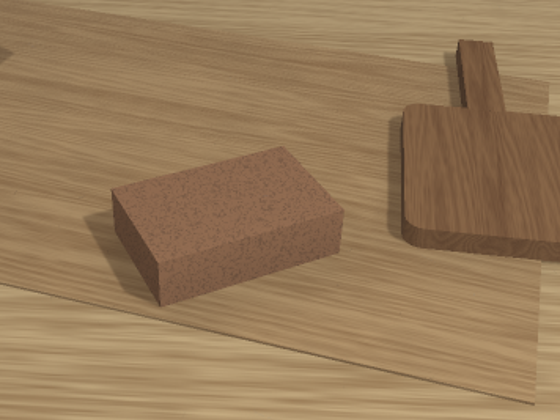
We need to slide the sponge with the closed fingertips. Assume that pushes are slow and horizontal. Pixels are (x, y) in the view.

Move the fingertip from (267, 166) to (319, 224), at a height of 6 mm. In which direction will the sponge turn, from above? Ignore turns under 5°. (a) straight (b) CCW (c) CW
c
